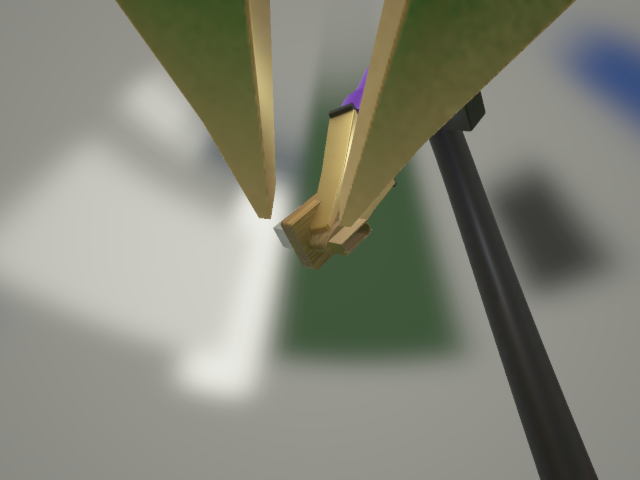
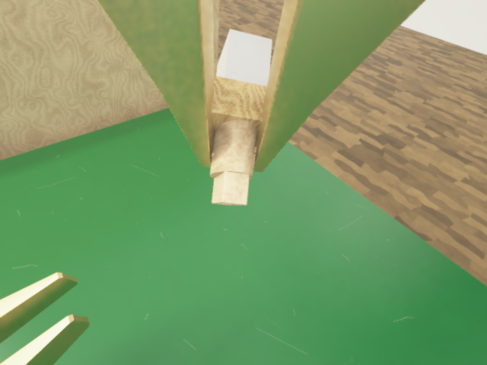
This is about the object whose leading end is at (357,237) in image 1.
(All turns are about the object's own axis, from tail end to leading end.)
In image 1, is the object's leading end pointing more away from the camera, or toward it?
Toward

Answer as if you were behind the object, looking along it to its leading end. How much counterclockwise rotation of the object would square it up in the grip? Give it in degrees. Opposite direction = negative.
-12

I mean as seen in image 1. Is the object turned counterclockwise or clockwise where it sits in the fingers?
Clockwise

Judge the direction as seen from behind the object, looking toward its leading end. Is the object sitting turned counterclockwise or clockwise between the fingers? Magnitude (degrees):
12° counterclockwise
